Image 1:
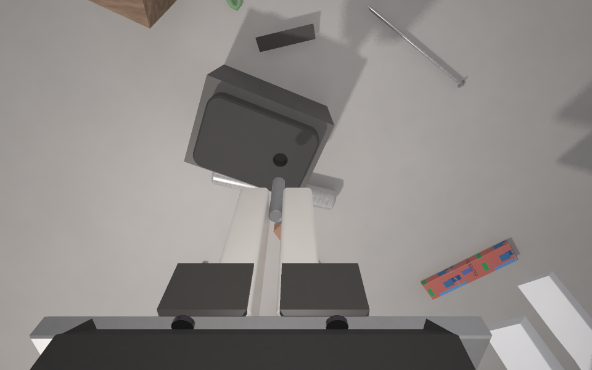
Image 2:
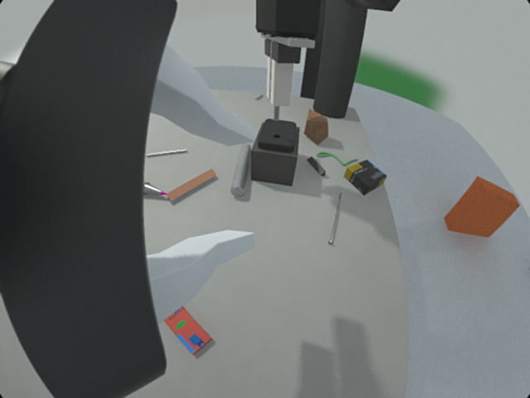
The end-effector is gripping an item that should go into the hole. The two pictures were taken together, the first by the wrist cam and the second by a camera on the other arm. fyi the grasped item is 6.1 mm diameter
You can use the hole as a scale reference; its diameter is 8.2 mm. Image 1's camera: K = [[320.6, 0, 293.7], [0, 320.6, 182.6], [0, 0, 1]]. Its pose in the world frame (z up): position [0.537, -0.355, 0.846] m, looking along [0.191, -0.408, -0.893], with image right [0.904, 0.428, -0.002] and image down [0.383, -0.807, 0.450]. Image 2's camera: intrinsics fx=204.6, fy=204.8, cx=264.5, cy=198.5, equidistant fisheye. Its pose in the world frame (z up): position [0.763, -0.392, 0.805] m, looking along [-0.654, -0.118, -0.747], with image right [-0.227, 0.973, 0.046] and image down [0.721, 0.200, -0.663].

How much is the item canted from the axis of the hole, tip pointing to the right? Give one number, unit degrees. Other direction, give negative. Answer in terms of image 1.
0
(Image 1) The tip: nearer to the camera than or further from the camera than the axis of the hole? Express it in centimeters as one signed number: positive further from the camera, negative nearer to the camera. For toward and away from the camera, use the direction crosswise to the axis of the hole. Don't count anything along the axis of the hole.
0.3
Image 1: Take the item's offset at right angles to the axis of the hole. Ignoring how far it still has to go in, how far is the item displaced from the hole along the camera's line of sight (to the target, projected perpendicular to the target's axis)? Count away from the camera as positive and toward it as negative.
+3 mm
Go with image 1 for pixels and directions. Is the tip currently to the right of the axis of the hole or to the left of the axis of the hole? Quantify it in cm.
0.0 cm
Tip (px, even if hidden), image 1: (278, 182)
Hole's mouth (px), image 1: (280, 160)
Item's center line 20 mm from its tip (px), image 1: (277, 203)
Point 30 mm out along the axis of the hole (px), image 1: (277, 184)
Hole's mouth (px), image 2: (277, 136)
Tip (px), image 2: (276, 120)
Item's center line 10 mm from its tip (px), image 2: (276, 111)
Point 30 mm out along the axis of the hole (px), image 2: (279, 113)
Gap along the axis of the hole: 2.1 cm
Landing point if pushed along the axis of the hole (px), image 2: (274, 136)
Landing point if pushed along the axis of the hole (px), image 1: (280, 164)
